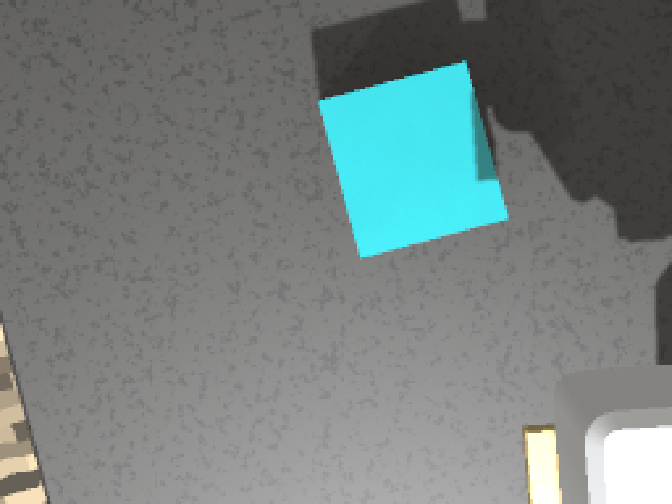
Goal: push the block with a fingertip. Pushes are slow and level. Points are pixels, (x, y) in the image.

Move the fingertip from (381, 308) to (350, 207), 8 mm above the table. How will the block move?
It slides, and turns clockwise by about 15° (seen from above).
